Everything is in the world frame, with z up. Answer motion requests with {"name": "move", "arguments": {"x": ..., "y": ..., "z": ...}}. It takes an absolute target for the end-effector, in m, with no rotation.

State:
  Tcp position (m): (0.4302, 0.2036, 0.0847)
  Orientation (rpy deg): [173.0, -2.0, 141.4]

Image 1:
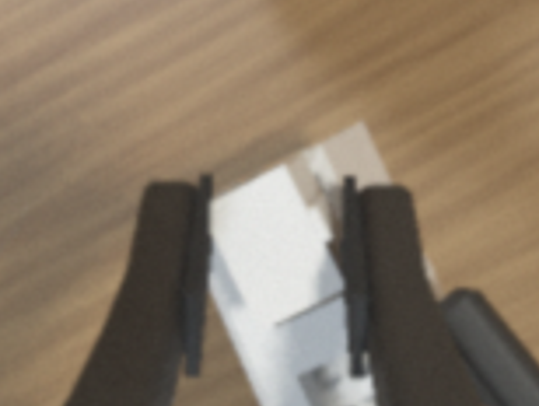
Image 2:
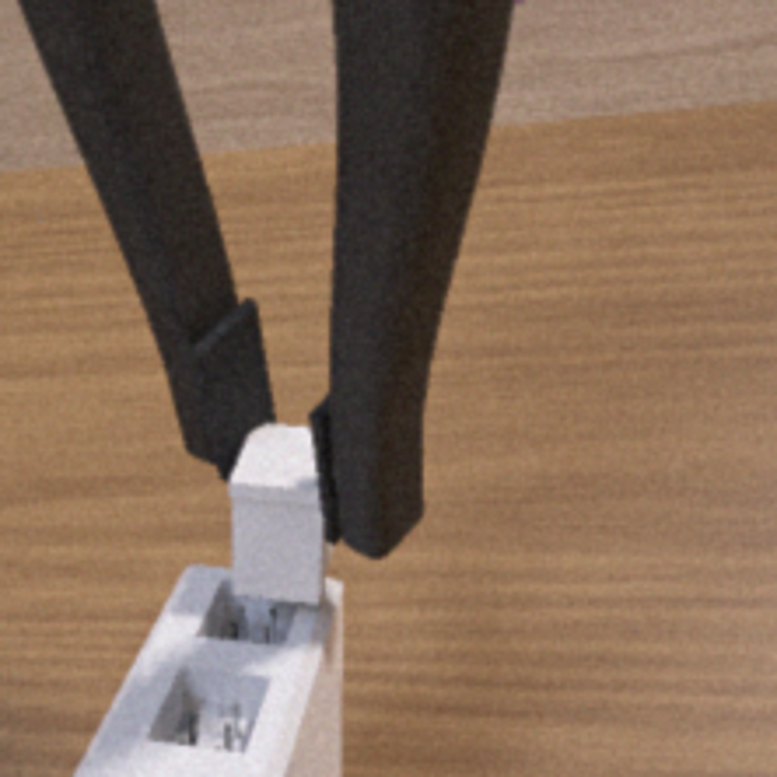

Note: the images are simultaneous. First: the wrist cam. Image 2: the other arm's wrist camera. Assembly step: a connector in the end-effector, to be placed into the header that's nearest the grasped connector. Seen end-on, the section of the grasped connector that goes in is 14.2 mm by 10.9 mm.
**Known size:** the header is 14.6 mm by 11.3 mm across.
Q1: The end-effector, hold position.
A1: {"name": "move", "arguments": {"x": 0.4302, "y": 0.2036, "z": 0.0847}}
